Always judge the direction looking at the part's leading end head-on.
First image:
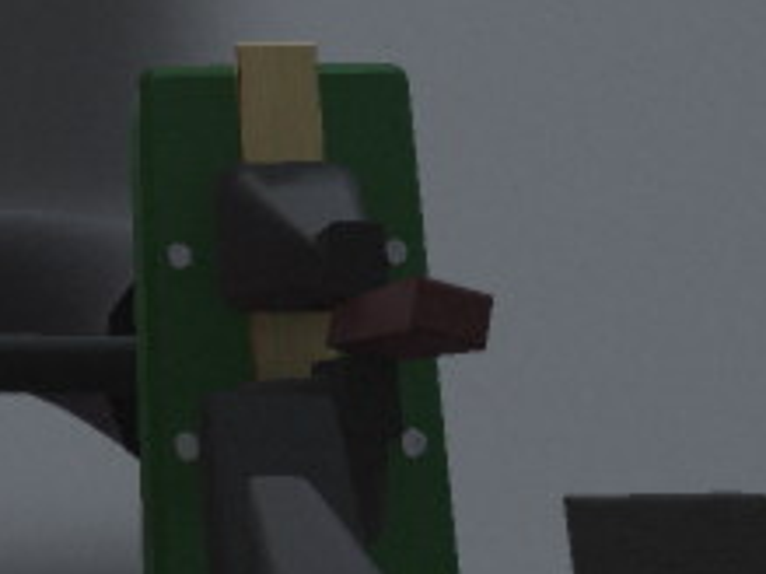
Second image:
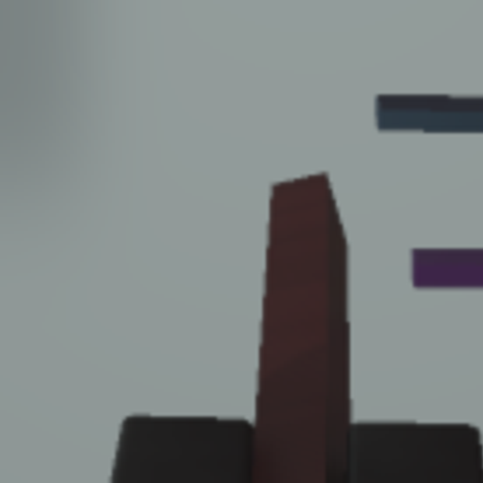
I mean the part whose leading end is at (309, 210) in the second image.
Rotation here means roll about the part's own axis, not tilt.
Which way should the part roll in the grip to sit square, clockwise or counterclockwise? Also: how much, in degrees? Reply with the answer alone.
Counterclockwise, 16.2 deg
